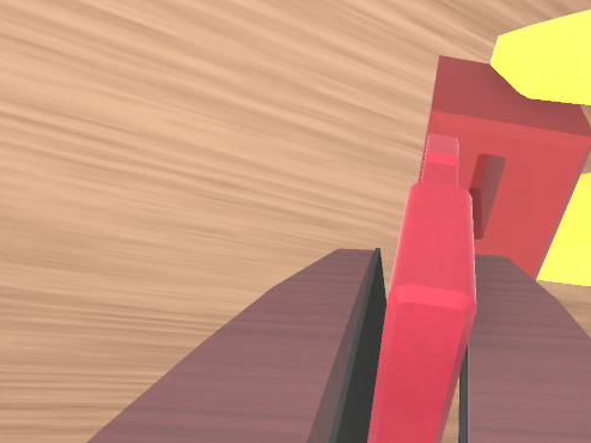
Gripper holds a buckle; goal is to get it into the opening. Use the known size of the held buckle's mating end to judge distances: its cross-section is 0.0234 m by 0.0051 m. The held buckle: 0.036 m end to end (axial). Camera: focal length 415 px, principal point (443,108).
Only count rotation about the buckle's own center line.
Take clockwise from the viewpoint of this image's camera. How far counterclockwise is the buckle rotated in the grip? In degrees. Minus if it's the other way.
-9
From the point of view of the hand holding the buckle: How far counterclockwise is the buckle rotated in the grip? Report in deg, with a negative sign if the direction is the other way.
-9
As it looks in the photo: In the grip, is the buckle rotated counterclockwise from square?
no
